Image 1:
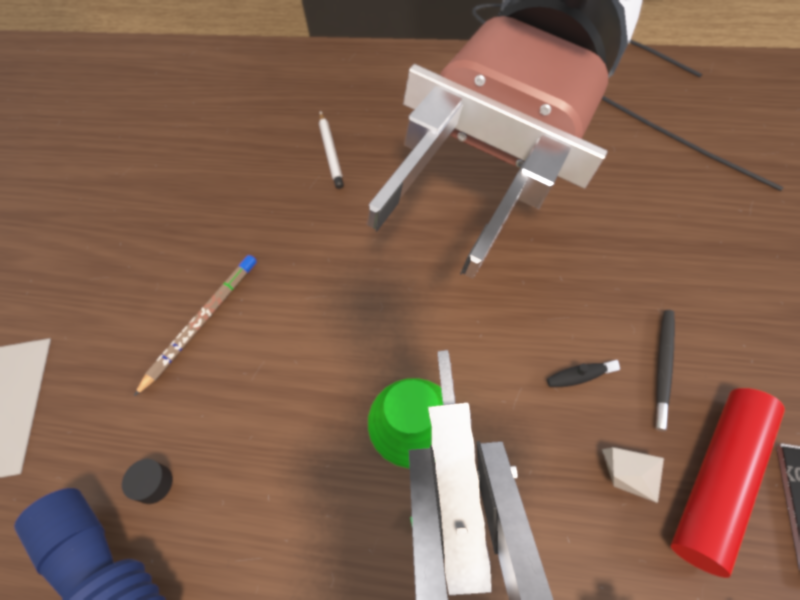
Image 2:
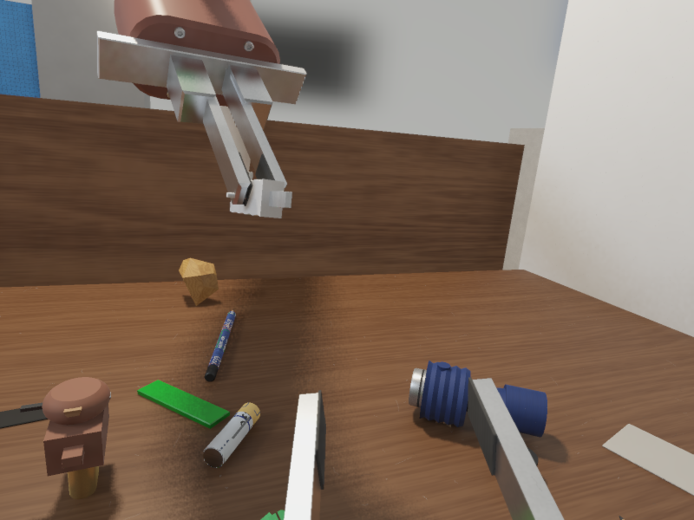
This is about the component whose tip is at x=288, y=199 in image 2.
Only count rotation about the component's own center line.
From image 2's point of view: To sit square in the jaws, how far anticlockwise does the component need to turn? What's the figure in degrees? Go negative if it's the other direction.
6.0

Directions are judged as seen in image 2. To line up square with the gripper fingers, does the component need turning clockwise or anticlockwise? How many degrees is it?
6.0° anticlockwise
